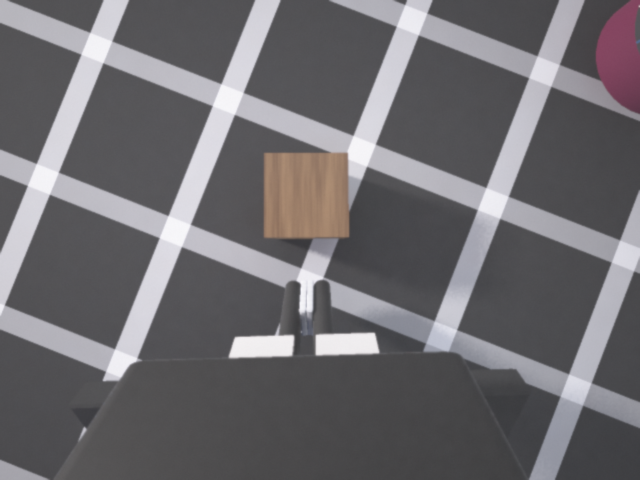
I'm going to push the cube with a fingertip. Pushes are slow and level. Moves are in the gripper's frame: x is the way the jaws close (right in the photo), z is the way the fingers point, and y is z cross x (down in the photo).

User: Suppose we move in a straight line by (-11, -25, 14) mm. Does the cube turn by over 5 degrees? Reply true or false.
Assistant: true

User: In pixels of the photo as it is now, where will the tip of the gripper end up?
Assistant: (276, 213)

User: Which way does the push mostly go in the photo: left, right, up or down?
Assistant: up

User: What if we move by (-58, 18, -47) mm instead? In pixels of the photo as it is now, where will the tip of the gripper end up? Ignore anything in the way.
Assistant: (76, 472)
